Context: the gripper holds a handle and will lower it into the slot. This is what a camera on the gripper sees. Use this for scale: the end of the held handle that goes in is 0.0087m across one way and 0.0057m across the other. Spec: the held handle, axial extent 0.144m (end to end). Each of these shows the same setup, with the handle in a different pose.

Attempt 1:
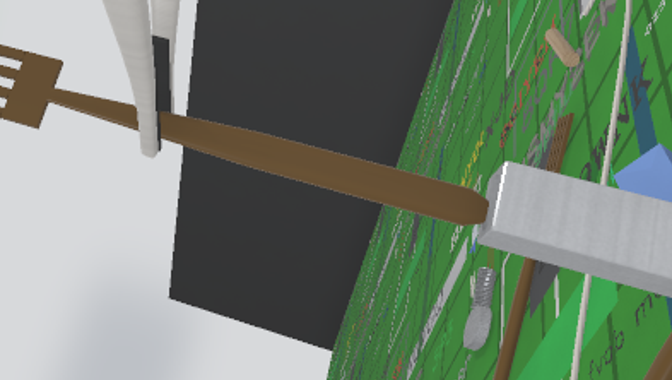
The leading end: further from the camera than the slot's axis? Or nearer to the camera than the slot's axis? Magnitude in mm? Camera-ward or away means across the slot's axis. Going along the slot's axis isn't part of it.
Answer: nearer, 0.8 mm

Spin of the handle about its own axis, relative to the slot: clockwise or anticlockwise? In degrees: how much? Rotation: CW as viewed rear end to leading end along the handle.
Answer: clockwise, 4°
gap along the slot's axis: 0.5 mm

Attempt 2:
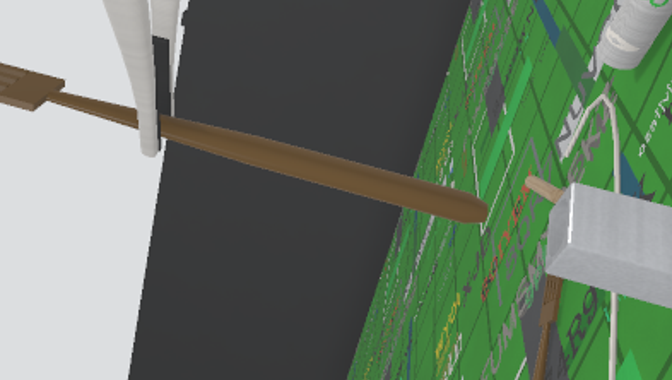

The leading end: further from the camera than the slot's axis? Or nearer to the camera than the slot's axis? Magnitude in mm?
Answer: further, 2.6 mm

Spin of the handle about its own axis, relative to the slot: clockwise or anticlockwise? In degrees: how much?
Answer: anticlockwise, 29°
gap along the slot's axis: 14.1 mm

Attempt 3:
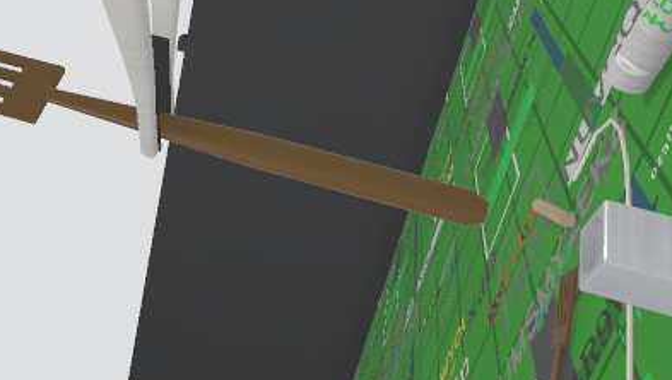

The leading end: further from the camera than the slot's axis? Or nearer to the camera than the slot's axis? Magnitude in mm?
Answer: nearer, 0.9 mm

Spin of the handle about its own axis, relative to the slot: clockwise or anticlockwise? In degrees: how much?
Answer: 0°
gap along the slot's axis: 22.3 mm

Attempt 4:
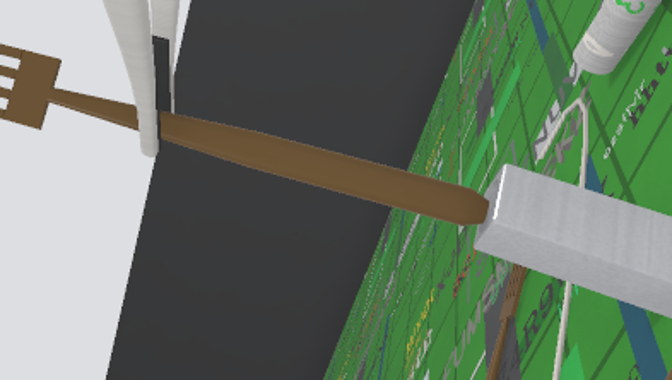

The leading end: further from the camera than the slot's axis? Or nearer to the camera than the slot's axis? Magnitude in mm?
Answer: nearer, 1.4 mm

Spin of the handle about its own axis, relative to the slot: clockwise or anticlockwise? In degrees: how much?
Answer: clockwise, 30°
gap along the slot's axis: 0.3 mm

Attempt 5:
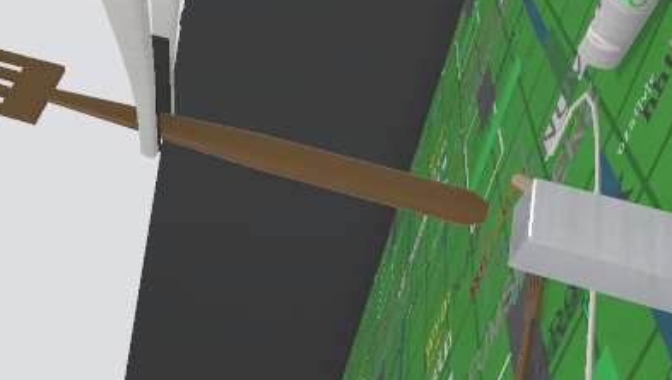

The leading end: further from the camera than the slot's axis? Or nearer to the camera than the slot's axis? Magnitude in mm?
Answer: 0.0 mm

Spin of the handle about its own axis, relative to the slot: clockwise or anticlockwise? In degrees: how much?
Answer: 0°
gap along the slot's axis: 7.3 mm

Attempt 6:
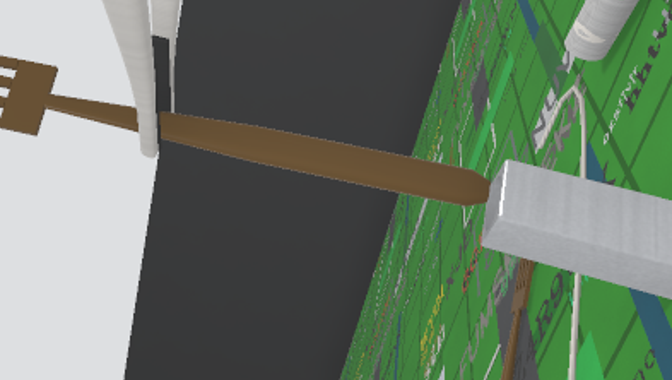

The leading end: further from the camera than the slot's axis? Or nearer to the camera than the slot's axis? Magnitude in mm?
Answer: further, 0.9 mm

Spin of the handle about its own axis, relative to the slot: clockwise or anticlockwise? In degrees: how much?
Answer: clockwise, 17°
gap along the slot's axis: 1.5 mm

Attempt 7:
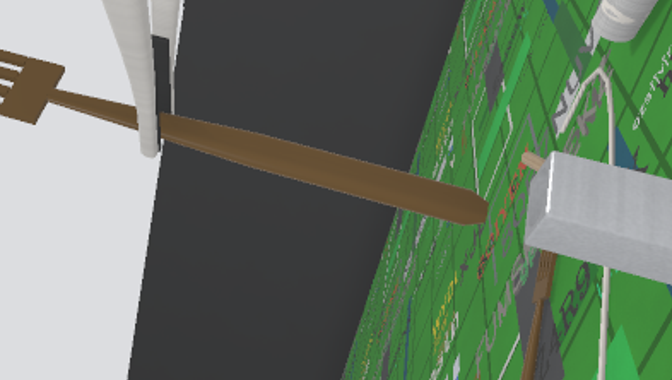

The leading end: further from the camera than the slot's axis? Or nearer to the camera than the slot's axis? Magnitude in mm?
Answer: further, 8.8 mm

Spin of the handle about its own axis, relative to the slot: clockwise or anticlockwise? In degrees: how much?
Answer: anticlockwise, 1°
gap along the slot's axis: 7.2 mm

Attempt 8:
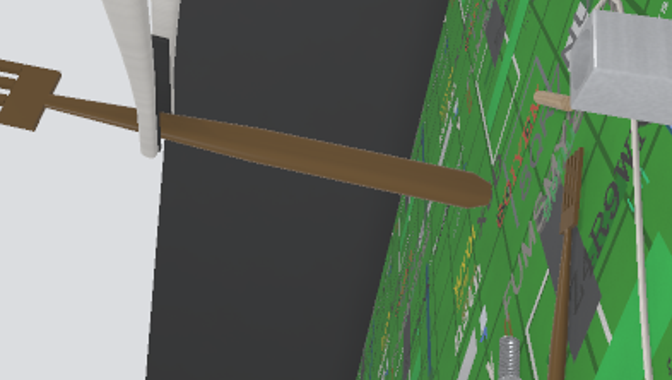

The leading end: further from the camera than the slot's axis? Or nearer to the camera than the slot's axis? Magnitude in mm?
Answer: further, 11.2 mm

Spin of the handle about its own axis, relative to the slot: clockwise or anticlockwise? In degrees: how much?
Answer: anticlockwise, 2°
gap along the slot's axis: 9.5 mm
